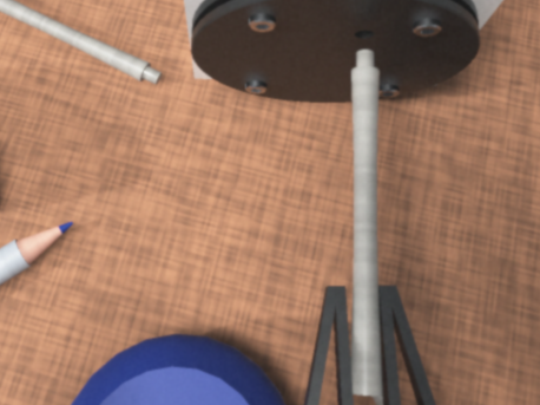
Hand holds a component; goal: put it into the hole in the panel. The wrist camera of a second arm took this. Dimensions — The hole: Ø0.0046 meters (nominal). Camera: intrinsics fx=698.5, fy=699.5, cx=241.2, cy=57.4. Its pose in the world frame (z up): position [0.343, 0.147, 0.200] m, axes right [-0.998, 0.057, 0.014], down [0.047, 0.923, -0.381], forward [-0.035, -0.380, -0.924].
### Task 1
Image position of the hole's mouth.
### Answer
(364,34)

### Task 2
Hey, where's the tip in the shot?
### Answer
(365,53)

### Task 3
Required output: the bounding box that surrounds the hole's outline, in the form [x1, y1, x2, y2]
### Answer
[354, 30, 374, 38]

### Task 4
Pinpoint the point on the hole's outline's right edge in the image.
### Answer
(374,33)

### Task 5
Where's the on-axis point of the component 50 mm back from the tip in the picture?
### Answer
(365,278)

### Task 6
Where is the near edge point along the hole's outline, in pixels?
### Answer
(364,30)

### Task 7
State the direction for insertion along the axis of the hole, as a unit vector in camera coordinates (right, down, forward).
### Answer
[0.03, -0.92, 0.38]

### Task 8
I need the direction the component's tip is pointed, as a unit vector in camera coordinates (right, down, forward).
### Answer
[0.07, -0.91, 0.40]

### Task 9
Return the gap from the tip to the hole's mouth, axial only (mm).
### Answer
5 mm

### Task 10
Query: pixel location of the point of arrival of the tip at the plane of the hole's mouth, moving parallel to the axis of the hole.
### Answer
(364,34)

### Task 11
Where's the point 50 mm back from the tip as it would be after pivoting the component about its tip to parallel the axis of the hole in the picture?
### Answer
(375,279)

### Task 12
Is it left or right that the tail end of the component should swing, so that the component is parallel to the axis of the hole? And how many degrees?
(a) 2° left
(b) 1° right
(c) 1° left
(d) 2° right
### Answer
d

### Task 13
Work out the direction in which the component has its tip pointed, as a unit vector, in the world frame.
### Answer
[-0.13, -0.99, -0.02]

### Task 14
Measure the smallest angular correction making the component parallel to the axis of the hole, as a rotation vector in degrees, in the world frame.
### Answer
[-1, 0, 3]

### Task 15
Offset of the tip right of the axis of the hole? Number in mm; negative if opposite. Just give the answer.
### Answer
0

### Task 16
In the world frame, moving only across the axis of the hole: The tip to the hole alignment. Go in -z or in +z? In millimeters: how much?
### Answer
0 mm

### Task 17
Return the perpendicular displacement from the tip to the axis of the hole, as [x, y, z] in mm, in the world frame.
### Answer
[0.0, 0.0, -0.1]

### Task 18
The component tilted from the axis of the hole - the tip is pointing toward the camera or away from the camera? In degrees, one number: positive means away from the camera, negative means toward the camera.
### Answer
2

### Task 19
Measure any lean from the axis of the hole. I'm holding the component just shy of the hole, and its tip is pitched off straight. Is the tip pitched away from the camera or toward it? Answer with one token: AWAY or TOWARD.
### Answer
AWAY

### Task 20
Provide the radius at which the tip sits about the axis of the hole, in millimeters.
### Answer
0 mm
